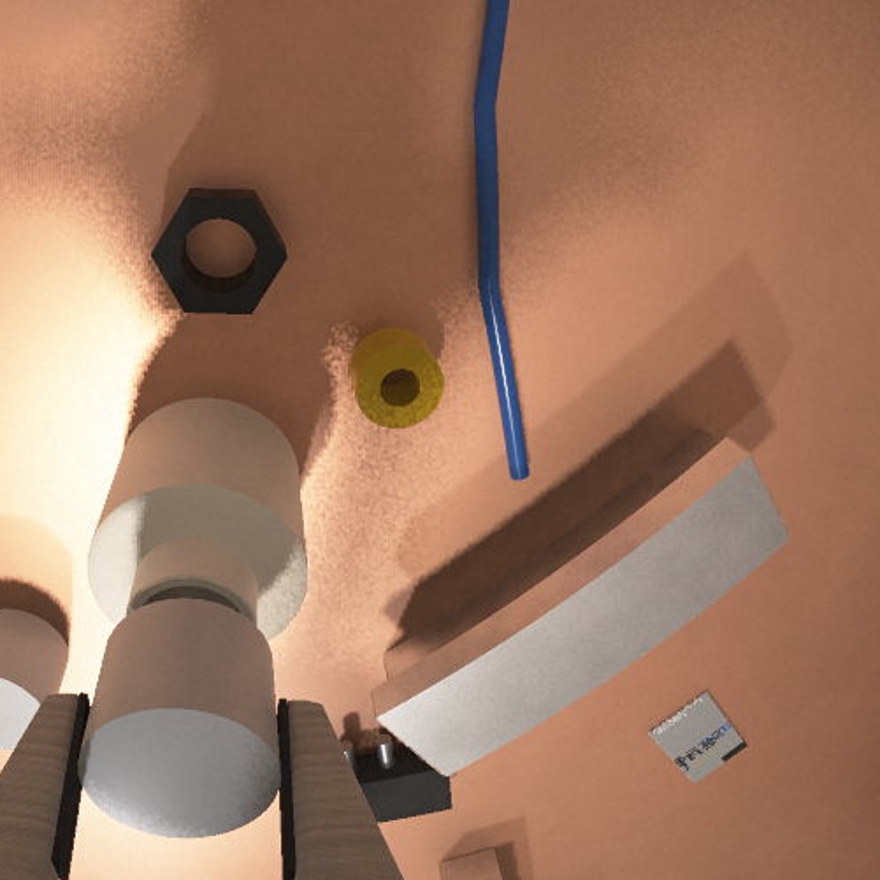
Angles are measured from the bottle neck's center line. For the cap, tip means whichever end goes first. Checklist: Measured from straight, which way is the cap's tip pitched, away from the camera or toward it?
The tip is pitched 3.9° away from the camera.

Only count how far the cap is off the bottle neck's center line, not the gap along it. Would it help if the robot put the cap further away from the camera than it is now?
No
